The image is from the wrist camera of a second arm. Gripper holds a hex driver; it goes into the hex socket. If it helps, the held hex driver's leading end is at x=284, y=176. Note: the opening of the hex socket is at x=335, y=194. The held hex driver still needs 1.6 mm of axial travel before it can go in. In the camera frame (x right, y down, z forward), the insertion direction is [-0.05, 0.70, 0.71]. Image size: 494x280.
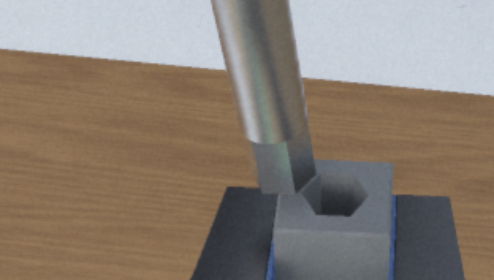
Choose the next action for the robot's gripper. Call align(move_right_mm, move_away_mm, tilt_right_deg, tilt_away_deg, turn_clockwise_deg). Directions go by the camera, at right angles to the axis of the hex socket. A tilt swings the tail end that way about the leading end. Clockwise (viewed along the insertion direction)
align(6.7, -2.1, 6, -1, -4)
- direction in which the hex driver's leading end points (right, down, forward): [0.05, 0.71, 0.71]
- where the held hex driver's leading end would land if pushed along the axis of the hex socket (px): x=284, y=184
